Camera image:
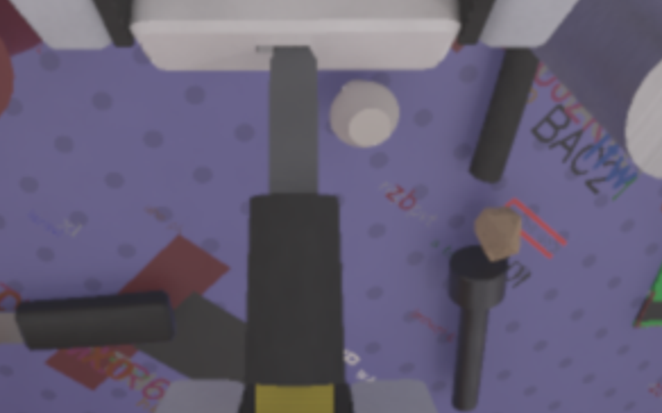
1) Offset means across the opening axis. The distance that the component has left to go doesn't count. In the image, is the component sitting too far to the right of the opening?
Yes
